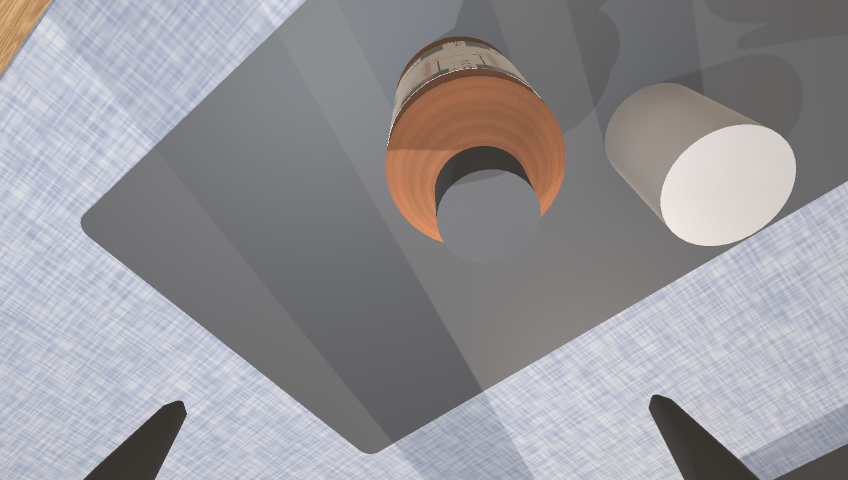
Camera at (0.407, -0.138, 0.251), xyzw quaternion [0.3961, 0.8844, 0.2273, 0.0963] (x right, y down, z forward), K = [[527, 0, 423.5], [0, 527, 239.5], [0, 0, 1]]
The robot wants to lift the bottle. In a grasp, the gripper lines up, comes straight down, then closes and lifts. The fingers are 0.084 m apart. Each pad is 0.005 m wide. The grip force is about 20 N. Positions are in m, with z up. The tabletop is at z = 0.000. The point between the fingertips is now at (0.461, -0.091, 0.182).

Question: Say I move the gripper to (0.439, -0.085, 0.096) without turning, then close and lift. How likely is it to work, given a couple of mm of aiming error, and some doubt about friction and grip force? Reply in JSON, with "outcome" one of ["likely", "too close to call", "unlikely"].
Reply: {"outcome": "likely"}
